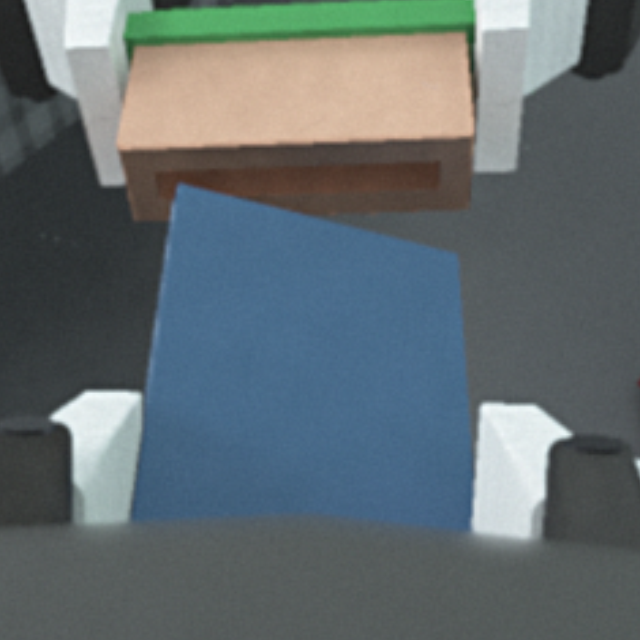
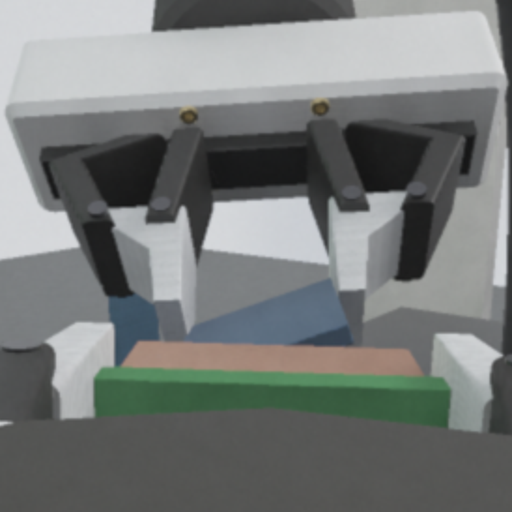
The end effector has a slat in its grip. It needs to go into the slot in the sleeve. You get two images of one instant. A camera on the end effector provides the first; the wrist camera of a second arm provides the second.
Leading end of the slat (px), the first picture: (317, 229)
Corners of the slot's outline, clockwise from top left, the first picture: (153, 171), (440, 161), (439, 189), (159, 198)
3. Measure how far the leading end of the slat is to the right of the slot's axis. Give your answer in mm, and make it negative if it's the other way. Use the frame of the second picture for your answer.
-2.8
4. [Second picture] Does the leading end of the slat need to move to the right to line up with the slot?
Yes
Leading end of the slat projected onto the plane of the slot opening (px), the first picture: (319, 179)
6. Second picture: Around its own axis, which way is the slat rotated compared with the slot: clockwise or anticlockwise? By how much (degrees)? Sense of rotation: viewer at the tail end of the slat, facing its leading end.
21 degrees clockwise
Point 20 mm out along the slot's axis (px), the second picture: (273, 351)
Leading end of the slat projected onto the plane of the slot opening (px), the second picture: (255, 381)
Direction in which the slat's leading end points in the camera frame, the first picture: [0.03, -0.80, 0.60]
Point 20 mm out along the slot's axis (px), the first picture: (291, 293)
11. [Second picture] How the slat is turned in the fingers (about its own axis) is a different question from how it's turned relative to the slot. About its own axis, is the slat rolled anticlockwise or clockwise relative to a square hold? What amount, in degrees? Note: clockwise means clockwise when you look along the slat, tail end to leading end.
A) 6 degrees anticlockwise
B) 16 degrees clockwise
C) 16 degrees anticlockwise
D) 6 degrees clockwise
B
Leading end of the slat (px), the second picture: (256, 366)
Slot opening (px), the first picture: (297, 180)
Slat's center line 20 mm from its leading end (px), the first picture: (313, 352)
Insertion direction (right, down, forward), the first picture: [0.03, -0.80, 0.60]
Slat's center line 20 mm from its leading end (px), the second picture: (259, 339)
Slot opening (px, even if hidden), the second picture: (272, 381)
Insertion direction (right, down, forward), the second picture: [-0.01, 0.26, -0.96]
